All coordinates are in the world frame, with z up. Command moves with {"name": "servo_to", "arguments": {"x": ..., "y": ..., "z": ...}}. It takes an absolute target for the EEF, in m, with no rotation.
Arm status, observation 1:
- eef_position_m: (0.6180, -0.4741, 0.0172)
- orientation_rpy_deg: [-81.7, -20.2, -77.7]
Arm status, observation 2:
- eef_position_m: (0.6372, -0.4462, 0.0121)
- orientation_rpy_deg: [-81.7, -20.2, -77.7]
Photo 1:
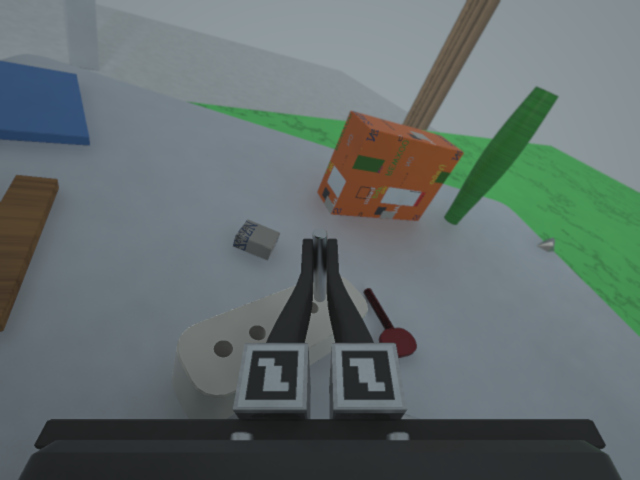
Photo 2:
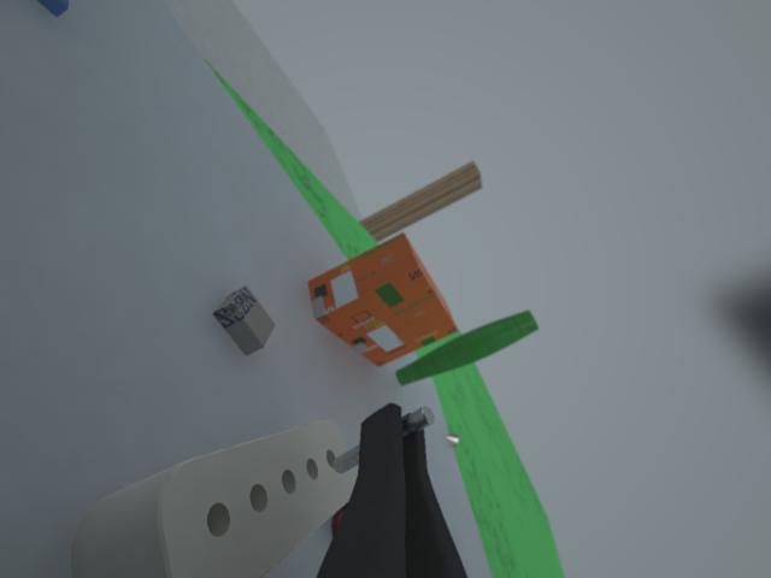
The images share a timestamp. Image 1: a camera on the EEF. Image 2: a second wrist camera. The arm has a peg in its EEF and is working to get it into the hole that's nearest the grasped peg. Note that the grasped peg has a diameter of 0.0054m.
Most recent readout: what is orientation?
[-81.7, -20.2, -77.7]
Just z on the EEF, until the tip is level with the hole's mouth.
{"name": "servo_to", "arguments": {"x": 0.6372, "y": -0.4462, "z": 0.0016}}
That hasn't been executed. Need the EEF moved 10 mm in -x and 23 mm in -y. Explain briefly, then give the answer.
Now at (0.6372, -0.4462, 0.0121)
Move by (-0.0100, -0.0230, 0.0000)
x: 0.6372 - 0.0100 = 0.6272
y: -0.4462 - 0.0230 = -0.4692
z: 0.0121 + 0.0000 = 0.0121
Final answer: {"name": "servo_to", "arguments": {"x": 0.6272, "y": -0.4692, "z": 0.0121}}
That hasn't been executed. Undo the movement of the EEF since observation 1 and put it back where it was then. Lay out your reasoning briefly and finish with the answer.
Now at (0.6372, -0.4462, 0.0121)
Move by (-0.0192, -0.0279, 0.0051)
x: 0.6372 - 0.0192 = 0.6180
y: -0.4462 - 0.0279 = -0.4741
z: 0.0121 + 0.0051 = 0.0172
Final answer: {"name": "servo_to", "arguments": {"x": 0.6180, "y": -0.4741, "z": 0.0172}}
